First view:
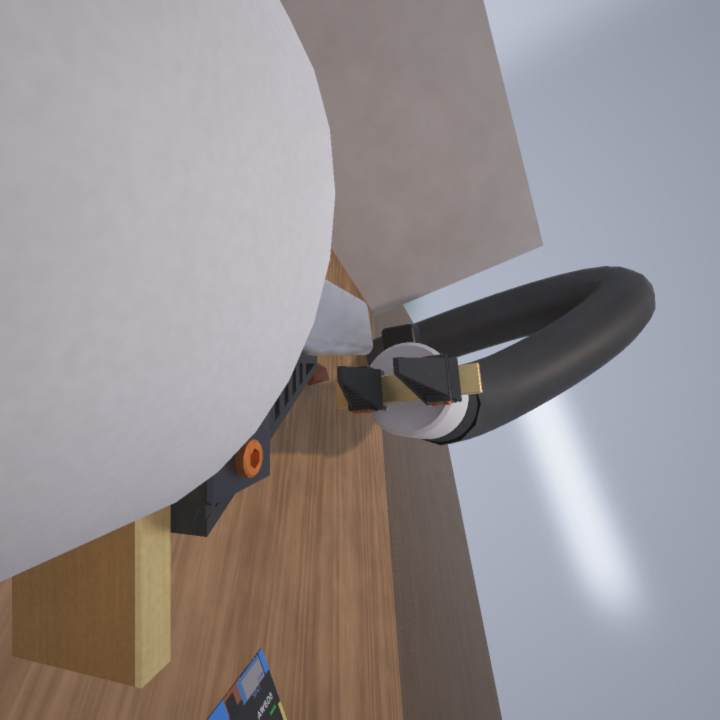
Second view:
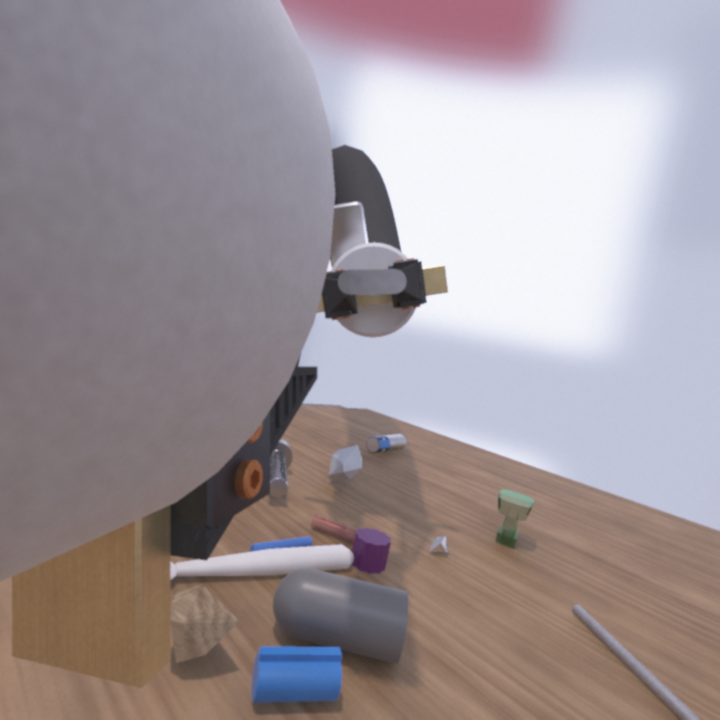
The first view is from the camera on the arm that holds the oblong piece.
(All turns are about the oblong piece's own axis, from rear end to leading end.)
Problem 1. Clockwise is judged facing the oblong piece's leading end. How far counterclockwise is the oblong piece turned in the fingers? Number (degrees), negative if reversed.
-8
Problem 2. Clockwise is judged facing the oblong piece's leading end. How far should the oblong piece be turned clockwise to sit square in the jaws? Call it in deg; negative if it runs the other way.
-8
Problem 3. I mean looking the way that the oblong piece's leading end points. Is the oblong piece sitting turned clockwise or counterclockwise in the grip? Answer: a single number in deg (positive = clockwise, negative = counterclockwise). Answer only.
-8
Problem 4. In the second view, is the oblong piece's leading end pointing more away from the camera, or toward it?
Toward
